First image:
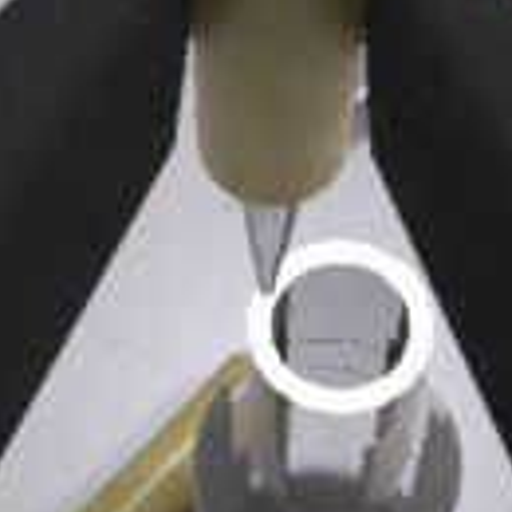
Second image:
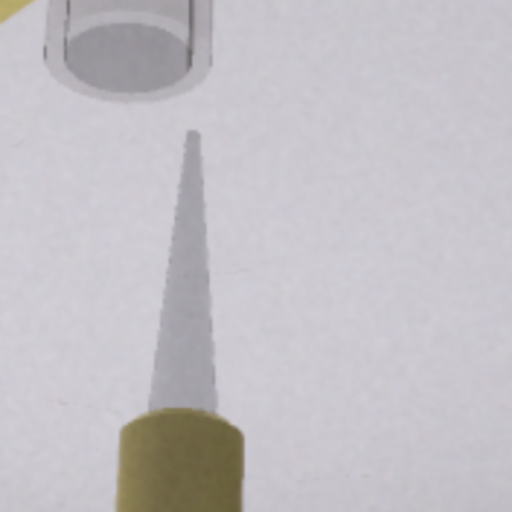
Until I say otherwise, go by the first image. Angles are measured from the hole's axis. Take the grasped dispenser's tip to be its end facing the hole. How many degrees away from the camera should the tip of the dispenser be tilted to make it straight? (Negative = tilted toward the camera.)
-4°
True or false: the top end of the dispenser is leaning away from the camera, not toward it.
False
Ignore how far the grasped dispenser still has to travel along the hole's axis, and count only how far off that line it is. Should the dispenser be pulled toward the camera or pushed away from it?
pushed
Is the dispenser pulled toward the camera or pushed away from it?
pulled
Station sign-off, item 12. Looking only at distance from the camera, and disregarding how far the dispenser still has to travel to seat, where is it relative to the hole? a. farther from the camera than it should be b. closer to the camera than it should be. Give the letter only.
b
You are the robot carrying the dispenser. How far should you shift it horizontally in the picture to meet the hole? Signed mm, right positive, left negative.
+7.3 mm
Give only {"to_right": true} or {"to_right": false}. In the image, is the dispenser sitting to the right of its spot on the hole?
{"to_right": false}
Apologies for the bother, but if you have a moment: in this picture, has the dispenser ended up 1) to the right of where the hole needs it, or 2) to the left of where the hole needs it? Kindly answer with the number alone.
2
